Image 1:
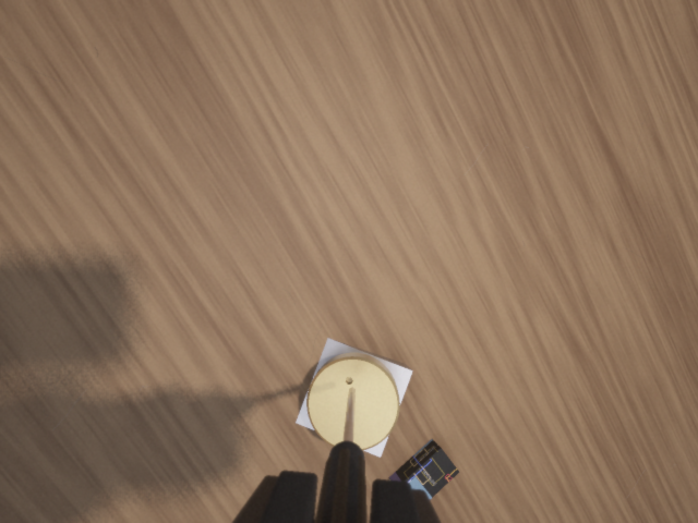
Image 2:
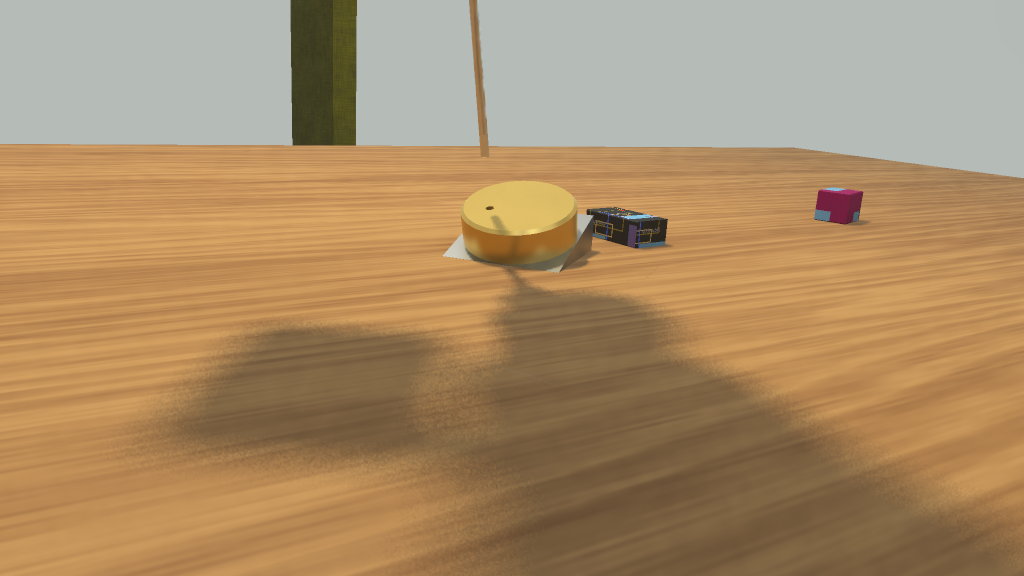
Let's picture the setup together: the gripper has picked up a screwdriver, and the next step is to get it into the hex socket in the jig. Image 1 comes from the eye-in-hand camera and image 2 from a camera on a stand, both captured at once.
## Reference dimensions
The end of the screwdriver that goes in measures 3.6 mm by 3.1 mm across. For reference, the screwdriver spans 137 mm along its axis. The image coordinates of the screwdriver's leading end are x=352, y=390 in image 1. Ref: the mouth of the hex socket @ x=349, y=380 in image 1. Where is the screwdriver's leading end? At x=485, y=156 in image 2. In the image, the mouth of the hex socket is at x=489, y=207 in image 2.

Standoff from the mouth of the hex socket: 22.4 mm
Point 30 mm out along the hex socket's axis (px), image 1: x=346, y=395
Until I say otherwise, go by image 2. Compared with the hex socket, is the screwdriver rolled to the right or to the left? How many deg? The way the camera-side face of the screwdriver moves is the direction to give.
Unclear from this view: probably between 5° right and 44° right. I'd look again from closer, or from another side.
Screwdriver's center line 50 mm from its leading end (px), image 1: x=349, y=424
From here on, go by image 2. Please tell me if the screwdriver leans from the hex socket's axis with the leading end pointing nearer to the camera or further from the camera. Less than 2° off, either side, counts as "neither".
neither
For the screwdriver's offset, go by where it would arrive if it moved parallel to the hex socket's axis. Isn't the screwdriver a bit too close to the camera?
No
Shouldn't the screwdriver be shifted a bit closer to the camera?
Yes
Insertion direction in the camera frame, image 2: [0.06, 0.84, 0.54]
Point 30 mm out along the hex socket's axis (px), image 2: x=484, y=141
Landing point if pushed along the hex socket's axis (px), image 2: x=488, y=205
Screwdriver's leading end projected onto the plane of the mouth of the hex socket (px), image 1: x=353, y=380
